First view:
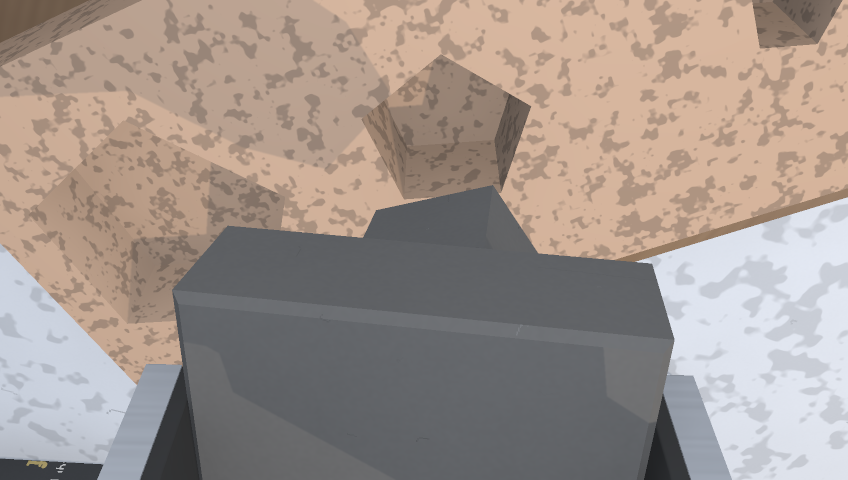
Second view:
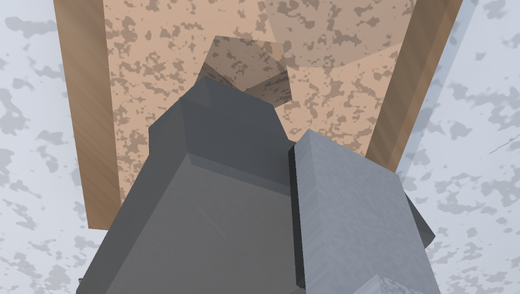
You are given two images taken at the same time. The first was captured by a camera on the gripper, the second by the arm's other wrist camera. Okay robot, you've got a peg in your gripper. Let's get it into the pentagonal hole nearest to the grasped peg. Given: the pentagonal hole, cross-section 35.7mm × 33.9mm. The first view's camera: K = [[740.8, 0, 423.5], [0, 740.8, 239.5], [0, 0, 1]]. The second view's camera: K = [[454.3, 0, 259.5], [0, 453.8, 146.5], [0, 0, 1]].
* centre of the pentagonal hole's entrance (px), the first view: (447, 137)
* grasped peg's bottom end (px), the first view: (455, 270)
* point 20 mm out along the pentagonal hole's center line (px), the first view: (449, 188)
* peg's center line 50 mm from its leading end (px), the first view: (415, 467)
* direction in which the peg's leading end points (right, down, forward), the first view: [0.13, -0.44, 0.89]
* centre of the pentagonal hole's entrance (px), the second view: (244, 80)
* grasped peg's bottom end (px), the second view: (214, 132)
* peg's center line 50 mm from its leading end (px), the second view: (247, 274)
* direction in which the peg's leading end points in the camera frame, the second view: [-0.21, -0.58, 0.79]
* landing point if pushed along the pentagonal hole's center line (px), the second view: (224, 72)
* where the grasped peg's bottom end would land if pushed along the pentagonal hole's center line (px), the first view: (451, 167)
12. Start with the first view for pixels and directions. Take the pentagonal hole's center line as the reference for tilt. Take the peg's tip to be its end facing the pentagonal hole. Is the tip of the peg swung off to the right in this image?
Yes.
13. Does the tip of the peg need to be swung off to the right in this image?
No.
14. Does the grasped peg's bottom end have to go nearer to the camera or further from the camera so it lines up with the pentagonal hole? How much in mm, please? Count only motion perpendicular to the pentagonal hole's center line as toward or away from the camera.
nearer, 7.5 mm
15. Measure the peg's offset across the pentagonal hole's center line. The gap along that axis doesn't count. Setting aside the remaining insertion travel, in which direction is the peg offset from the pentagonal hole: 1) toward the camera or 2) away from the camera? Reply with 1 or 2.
2
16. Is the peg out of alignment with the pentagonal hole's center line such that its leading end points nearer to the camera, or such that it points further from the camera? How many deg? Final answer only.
further, 10.8°
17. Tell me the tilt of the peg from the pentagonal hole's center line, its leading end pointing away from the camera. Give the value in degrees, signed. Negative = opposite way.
10.8
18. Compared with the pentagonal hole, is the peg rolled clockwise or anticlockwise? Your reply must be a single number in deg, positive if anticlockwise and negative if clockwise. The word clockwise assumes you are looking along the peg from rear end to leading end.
-24.2
